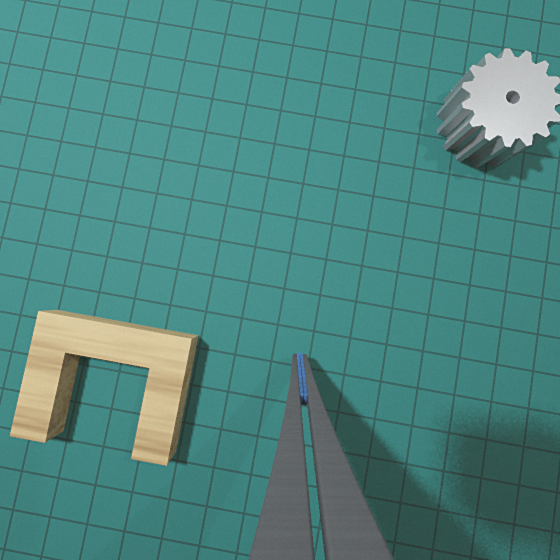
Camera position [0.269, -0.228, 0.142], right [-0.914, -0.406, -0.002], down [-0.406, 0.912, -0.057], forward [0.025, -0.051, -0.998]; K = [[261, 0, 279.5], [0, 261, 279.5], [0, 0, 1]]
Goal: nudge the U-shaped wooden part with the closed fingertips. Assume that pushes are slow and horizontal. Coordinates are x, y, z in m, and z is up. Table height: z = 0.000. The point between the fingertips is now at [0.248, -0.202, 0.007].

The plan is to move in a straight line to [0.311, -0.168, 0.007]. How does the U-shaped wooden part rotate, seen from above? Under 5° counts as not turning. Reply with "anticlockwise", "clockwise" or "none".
none
